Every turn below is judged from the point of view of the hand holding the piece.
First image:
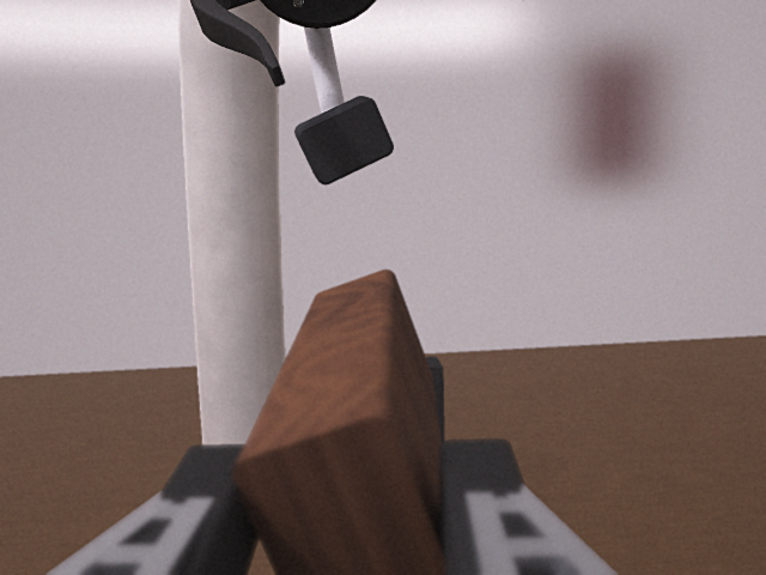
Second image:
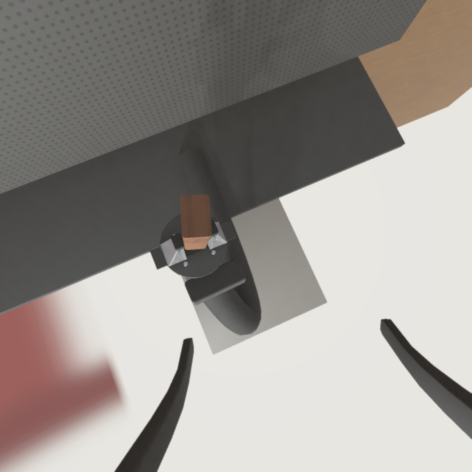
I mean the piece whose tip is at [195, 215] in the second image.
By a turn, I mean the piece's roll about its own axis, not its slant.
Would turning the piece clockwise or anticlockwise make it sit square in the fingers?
Clockwise
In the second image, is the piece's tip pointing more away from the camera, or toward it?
Toward
